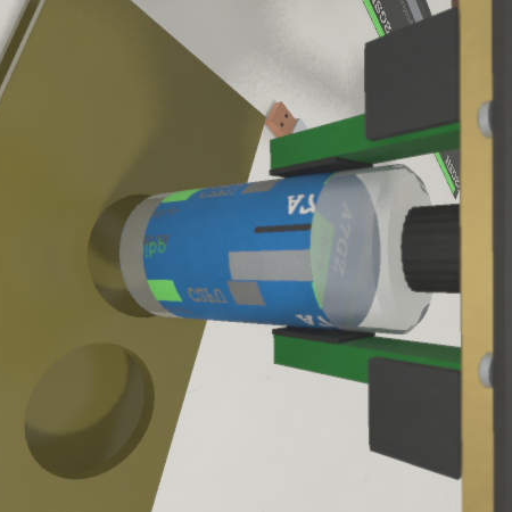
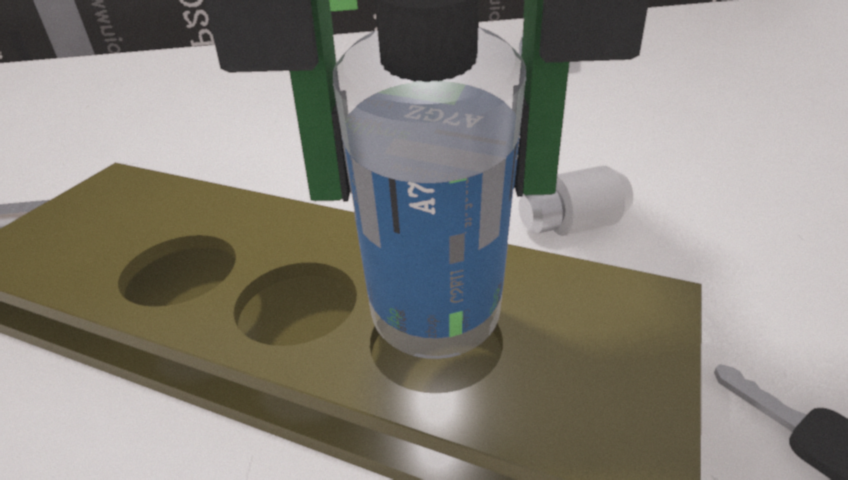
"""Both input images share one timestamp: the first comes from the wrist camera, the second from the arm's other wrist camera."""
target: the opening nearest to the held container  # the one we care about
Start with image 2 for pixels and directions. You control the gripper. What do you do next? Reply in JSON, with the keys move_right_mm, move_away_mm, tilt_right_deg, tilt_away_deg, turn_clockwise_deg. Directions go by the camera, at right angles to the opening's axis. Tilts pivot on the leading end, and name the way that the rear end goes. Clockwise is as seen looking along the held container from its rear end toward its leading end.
{"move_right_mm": 0.0, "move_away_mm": -1.0, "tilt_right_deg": 0, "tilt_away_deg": 9, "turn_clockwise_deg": 0}

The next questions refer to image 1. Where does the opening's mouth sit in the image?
(147, 256)

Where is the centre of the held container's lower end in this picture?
(165, 255)

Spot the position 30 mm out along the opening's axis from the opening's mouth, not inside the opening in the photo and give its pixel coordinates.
(212, 254)

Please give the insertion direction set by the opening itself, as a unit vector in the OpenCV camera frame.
[-0.74, -0.01, 0.68]

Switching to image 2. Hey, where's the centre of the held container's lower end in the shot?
(435, 307)

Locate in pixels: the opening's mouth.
(436, 339)

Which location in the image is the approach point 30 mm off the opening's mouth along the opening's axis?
(433, 251)

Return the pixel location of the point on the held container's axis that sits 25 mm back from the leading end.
(433, 240)

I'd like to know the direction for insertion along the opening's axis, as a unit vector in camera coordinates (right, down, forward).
[0.03, 0.81, 0.58]

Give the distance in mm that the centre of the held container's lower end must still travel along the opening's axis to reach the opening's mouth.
11 mm

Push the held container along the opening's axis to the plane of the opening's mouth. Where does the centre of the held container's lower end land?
(436, 336)

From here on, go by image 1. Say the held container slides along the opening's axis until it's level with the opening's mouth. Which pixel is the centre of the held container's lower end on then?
(144, 256)
